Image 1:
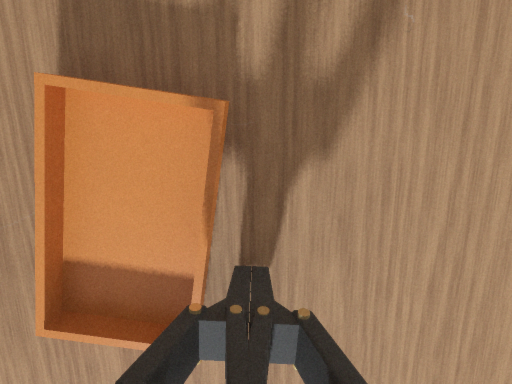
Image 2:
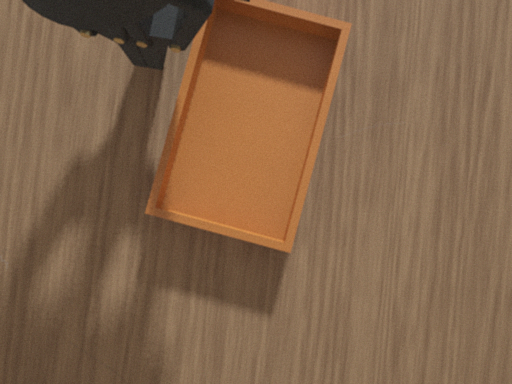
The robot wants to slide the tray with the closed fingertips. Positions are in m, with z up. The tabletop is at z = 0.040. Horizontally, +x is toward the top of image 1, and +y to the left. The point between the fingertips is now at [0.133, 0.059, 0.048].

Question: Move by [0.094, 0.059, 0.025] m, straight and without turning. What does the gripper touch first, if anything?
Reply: The tray

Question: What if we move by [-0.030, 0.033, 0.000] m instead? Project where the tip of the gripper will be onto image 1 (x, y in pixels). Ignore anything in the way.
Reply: [183, 337]

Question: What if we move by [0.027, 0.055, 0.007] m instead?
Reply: [124, 233]

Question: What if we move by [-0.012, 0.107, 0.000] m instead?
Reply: [29, 304]

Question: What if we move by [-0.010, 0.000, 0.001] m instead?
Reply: [250, 302]

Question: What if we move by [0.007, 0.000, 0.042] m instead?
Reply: [247, 323]
